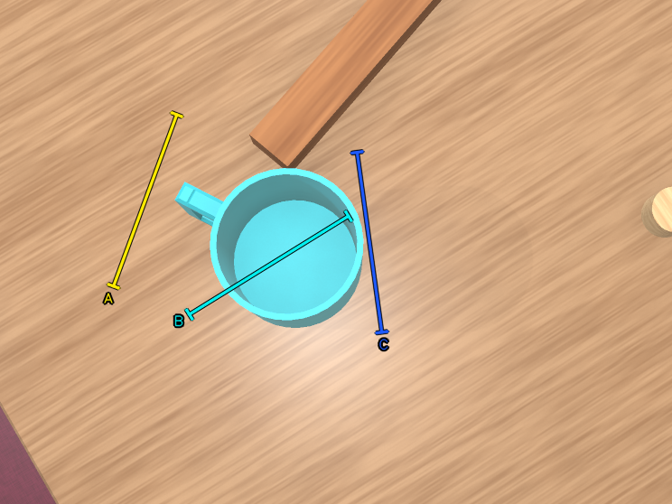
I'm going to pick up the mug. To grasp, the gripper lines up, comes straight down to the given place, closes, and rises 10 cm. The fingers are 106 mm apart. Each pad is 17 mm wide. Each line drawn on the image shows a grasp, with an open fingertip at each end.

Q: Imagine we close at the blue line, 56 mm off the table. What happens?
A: A finger catches its edge, and pushes it aside.
